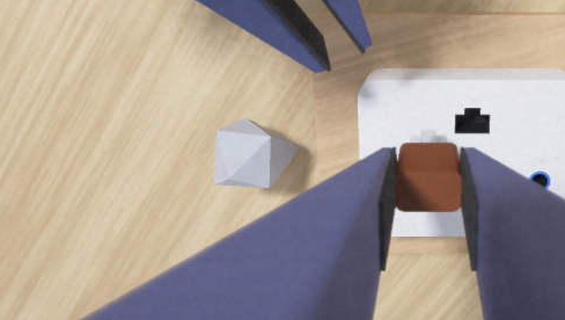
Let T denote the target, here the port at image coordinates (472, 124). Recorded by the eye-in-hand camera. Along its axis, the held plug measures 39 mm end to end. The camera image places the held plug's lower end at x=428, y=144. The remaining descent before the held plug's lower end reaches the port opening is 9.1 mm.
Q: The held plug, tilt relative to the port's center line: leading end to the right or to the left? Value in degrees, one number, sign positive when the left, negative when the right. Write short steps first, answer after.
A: Leading end at x=428, y=144
30 mm back along its center line: x=428, y=178
If it were straight, that would be at x=428, y=178
The difference has a component of 0.4 px to the left
At about 3.62 px/mm, that's 0.4 / 3.62 = 0.1 mm
Its tail end leans asin(0.1 / 30) = 0° that way
Final answer: 0
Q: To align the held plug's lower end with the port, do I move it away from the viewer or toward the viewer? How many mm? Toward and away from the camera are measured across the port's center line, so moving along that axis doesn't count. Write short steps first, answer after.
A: Leading end at x=428, y=144, port at x=472, y=124
Gap along the axis ≈ 9.1 mm
Pushed straight in, it lands at x=428, y=136
Its miss has a component of 6.4 px away from the viewer
Scale that way ≈ 2.77 px/mm
Offset = 6.4 / 2.77 = 2.3 mm
Final answer: 2.3 mm toward
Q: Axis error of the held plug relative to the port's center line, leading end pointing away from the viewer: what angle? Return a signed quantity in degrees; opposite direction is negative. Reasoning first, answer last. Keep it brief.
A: Leading end at x=428, y=144
30 mm back along its center line: x=428, y=178
If it were straight, that would be at x=428, y=178
The difference has a component of 0.1 px away from the viewer
At about 3.4 px/mm, that's 0.1 / 3.4 = 0.0 mm
Its tail end leans asin(0.0 / 30) = 0° that way
Final answer: 0
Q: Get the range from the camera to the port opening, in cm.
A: 18.0 cm
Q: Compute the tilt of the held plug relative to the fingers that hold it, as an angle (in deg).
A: 3
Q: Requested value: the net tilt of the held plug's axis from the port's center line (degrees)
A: 0
